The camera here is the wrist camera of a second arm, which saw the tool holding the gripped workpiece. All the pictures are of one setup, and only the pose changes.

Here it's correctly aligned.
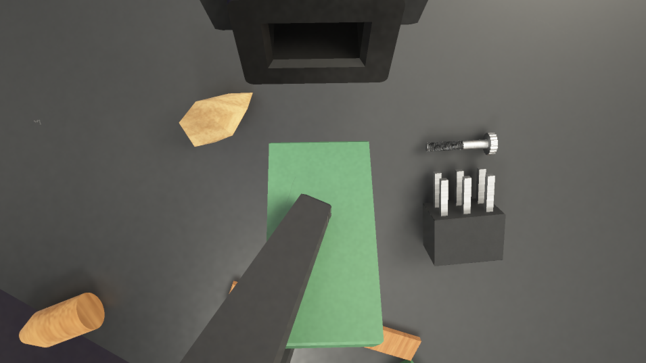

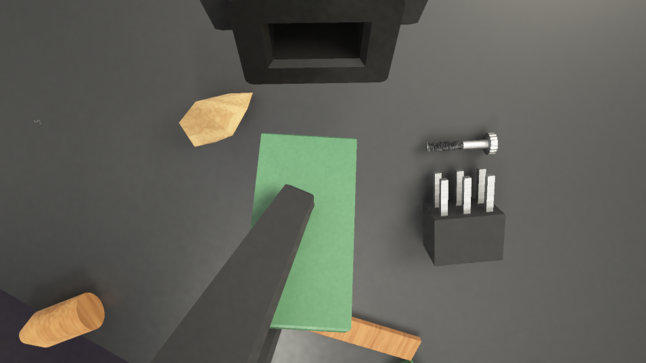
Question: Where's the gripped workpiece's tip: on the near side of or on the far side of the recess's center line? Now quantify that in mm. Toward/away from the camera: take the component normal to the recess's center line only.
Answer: far side, 2.6 mm
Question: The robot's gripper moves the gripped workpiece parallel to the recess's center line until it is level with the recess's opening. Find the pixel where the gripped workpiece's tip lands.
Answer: [308, 54]

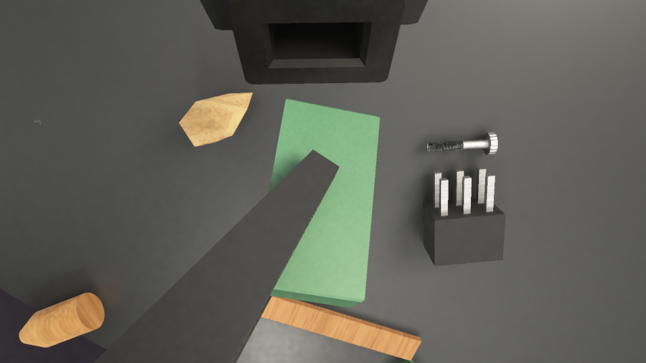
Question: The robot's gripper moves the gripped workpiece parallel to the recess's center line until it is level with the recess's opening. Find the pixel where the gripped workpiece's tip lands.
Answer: [326, 46]

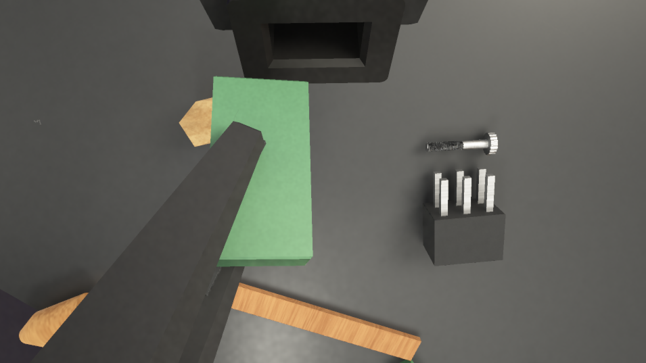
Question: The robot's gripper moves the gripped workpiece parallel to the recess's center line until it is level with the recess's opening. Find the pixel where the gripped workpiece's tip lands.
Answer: [262, 46]

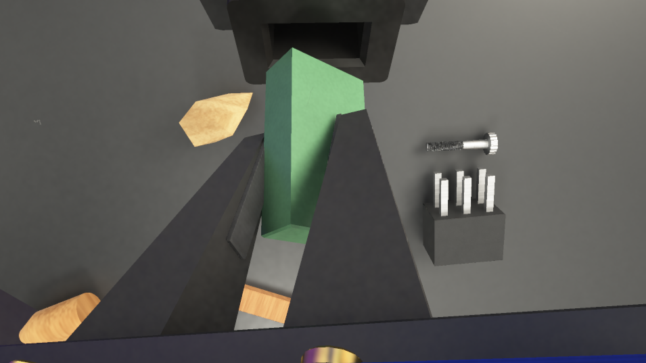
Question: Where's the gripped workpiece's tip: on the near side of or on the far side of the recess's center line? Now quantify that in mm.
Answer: 0.0 mm
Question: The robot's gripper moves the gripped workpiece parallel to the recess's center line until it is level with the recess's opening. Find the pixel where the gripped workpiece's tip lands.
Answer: [315, 46]

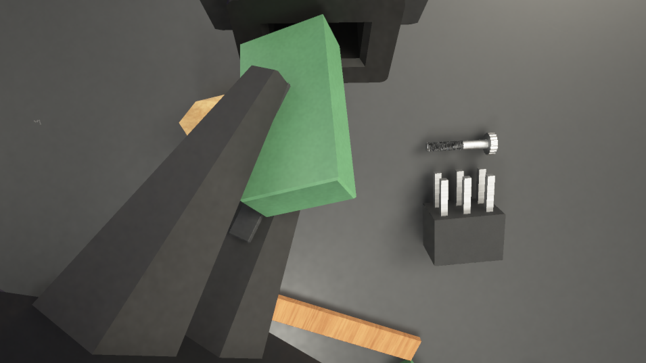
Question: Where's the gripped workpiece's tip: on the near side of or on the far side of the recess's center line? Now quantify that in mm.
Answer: near side, 3.1 mm
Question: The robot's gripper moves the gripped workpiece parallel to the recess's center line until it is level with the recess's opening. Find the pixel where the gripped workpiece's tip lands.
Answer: [290, 36]

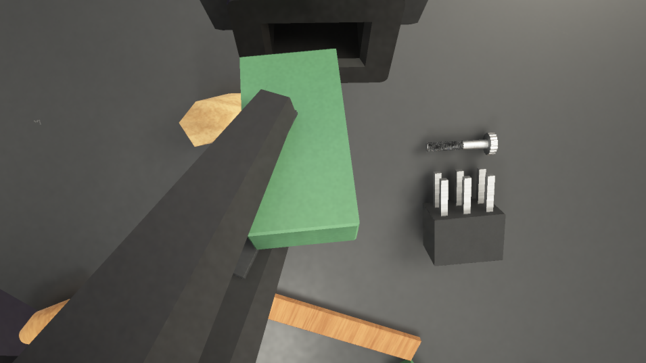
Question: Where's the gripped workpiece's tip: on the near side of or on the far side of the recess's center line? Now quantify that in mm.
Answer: near side, 4.2 mm
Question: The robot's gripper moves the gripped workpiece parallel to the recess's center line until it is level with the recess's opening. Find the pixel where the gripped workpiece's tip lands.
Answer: [290, 32]

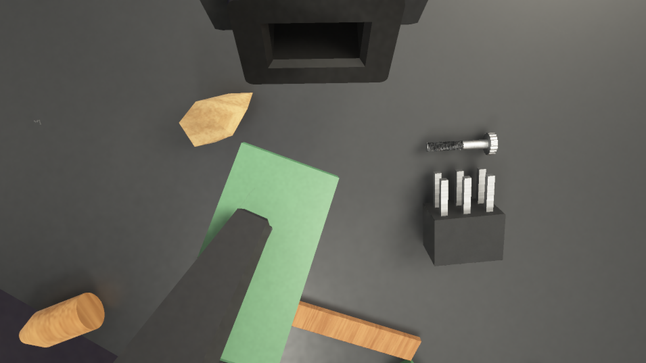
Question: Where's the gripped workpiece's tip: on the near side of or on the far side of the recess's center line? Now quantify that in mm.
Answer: near side, 1.3 mm
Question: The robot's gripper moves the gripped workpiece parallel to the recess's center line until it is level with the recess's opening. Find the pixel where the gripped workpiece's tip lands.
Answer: [289, 42]
